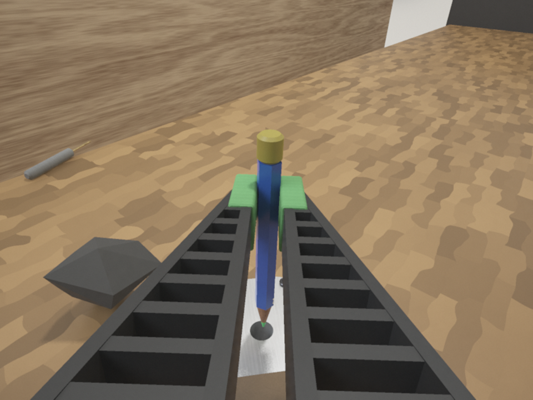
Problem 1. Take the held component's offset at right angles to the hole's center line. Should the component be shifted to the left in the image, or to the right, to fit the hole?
It should be shifted to the left.
